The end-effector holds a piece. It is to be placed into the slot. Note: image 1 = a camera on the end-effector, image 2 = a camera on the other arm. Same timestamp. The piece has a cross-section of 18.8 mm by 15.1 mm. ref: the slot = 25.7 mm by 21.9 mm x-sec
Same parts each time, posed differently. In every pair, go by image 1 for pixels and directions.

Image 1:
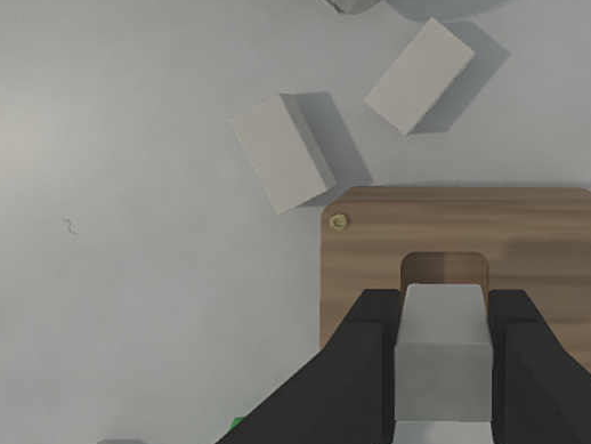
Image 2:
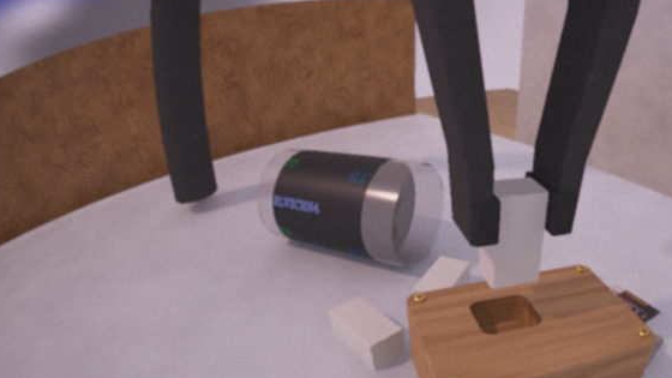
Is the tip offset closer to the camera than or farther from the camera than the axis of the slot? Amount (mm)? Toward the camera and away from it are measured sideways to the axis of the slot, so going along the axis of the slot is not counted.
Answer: 0.0 mm
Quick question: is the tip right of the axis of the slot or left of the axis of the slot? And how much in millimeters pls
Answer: 0.0 mm
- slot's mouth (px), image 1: [444, 289]
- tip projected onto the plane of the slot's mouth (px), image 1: [444, 289]

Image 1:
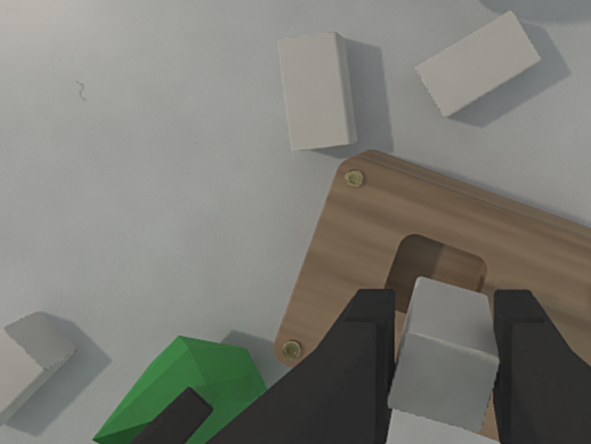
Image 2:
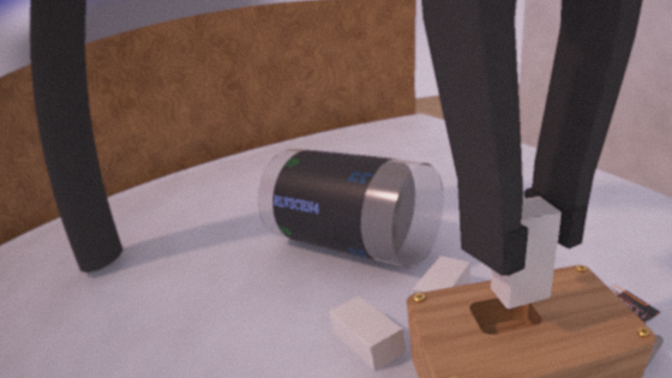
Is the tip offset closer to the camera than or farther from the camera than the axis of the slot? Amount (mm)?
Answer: farther, 4.3 mm
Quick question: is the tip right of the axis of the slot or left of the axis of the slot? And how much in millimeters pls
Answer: right, 3.0 mm
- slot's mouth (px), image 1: [434, 282]
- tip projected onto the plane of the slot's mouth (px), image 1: [445, 298]

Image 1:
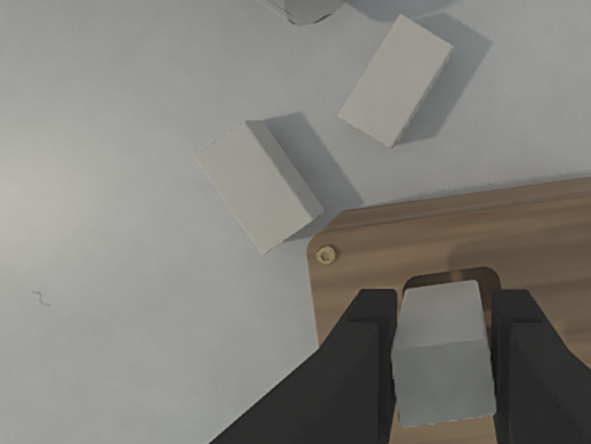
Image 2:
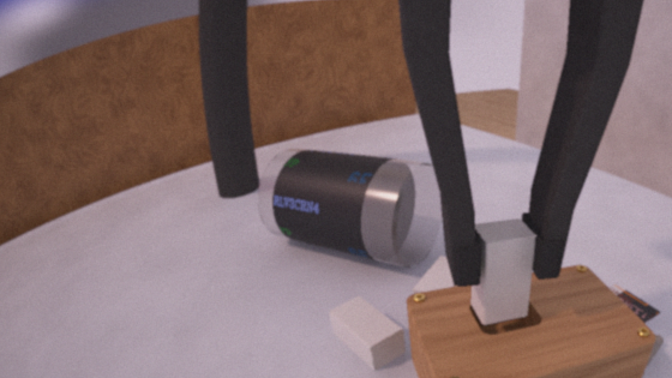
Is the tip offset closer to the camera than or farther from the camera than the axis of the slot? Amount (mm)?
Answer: closer, 0.7 mm
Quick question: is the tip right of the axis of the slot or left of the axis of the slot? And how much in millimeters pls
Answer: left, 2.6 mm
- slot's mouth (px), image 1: [454, 313]
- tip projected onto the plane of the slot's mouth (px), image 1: [444, 310]

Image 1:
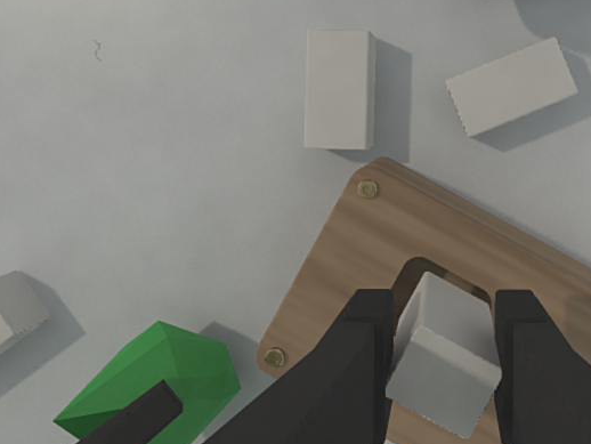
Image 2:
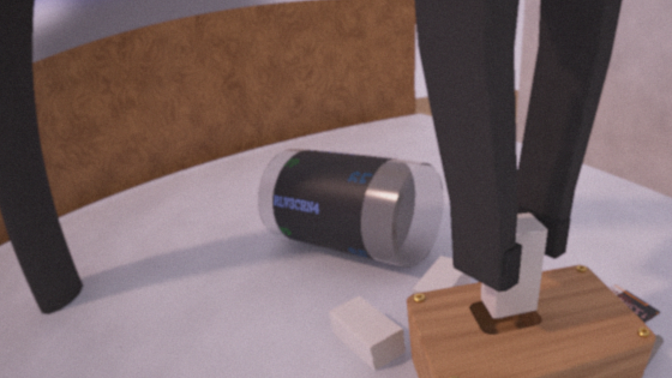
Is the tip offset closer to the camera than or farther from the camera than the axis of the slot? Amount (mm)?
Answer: closer, 0.6 mm
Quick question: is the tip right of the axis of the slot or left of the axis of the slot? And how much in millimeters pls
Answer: right, 2.5 mm
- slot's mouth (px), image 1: [434, 310]
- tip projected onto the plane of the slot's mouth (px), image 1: [444, 308]

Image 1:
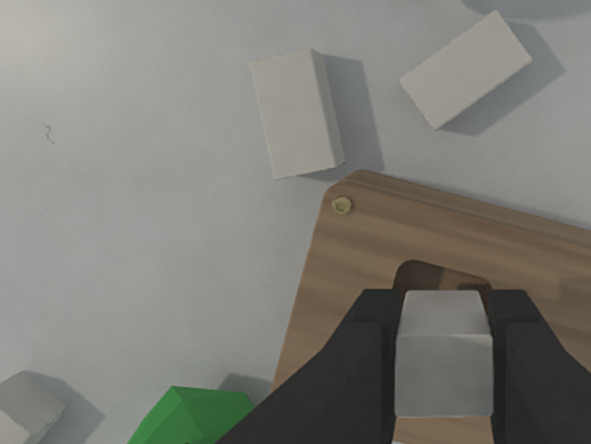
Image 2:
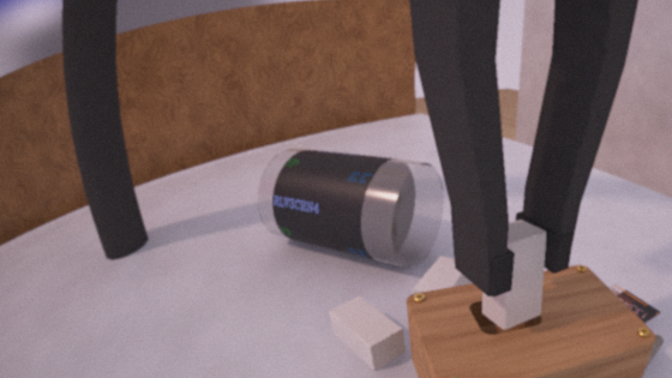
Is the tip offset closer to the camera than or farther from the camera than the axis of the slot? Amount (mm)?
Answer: farther, 2.4 mm
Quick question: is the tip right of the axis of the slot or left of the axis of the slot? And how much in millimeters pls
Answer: right, 1.3 mm
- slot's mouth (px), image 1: [437, 309]
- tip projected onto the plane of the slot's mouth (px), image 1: [442, 319]
